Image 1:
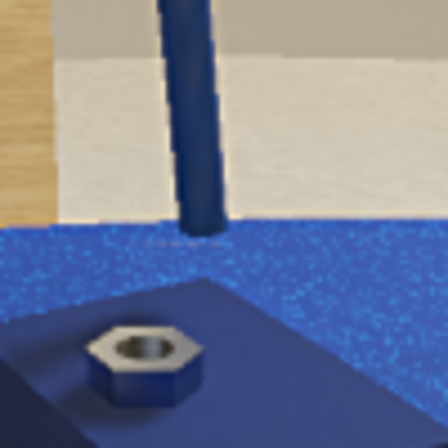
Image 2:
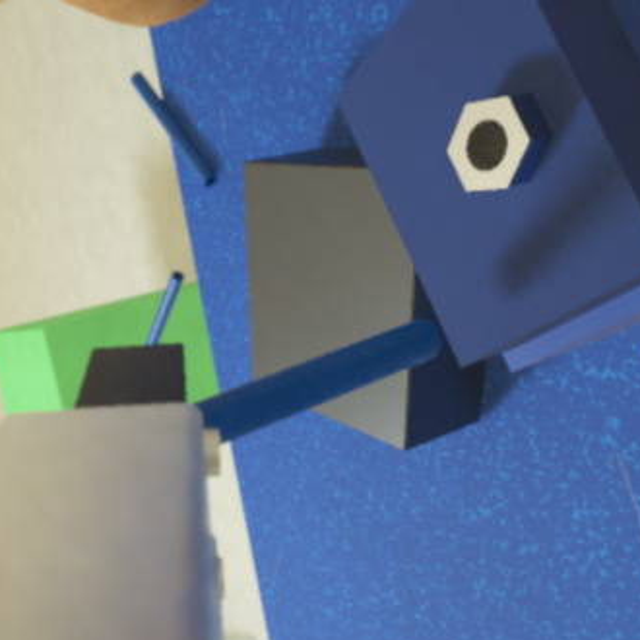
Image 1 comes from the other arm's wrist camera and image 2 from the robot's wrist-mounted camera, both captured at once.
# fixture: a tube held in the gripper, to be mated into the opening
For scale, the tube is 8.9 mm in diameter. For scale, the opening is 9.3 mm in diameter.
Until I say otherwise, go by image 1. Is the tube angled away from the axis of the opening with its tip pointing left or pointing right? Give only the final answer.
Right
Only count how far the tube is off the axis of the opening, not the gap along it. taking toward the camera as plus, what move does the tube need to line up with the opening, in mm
+36.8 mm
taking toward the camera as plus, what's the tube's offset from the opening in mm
-36.8 mm
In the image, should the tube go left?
Yes
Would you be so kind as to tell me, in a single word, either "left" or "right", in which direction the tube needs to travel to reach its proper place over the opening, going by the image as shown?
left
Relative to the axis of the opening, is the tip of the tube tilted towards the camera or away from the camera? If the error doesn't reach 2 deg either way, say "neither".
neither
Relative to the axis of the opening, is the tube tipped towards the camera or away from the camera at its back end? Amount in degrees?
Away, 1 deg
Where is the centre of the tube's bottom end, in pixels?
(203, 229)
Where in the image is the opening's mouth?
(145, 348)
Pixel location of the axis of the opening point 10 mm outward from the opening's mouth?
(145, 287)
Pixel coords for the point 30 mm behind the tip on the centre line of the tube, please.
(189, 64)
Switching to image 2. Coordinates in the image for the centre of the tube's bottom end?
(423, 339)
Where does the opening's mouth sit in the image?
(486, 145)
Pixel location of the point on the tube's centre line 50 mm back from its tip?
(243, 410)
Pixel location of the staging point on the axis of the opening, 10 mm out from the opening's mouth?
(448, 153)
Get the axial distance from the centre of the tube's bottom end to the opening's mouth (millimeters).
6.6 mm
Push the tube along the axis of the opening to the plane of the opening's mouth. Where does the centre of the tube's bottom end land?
(445, 332)
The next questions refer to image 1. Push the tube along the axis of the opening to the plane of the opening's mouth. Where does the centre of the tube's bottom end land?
(202, 263)
